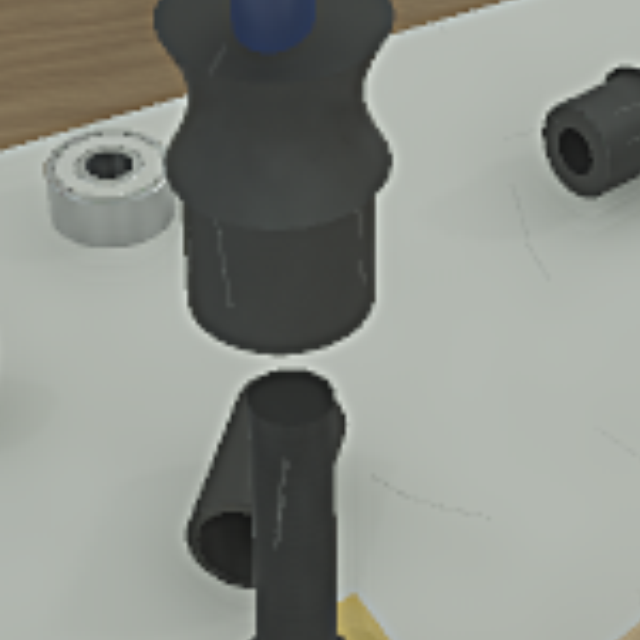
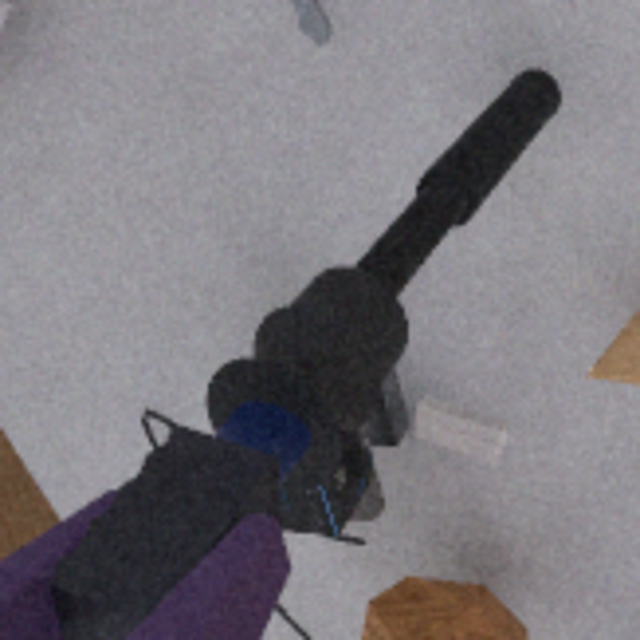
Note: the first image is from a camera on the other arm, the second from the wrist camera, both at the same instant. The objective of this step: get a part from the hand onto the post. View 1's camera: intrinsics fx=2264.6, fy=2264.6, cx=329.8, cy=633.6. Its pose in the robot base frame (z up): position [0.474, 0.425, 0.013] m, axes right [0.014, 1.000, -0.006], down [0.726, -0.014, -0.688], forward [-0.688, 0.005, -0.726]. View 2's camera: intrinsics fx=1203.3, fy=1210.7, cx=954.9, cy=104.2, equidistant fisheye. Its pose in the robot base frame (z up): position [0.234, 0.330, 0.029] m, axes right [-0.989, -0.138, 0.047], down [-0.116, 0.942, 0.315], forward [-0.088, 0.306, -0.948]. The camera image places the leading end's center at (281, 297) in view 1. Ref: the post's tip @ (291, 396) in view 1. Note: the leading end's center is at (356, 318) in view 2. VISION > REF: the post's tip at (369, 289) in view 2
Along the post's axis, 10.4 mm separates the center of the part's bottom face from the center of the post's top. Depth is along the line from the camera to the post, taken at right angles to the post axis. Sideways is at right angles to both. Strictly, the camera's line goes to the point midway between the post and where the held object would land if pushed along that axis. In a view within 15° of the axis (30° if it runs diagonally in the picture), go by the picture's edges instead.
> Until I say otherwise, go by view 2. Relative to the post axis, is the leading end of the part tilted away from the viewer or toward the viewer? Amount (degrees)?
0 degrees
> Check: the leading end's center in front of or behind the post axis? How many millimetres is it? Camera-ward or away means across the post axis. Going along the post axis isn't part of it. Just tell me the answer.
In front, 2 mm
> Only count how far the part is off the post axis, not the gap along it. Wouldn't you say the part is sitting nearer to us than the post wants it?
Yes
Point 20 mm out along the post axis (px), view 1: (287, 228)
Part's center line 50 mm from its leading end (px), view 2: (205, 516)
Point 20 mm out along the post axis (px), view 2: (318, 351)
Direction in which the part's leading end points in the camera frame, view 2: [-0.05, -0.31, 0.95]
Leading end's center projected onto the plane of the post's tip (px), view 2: (381, 287)
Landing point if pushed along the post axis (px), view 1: (283, 382)
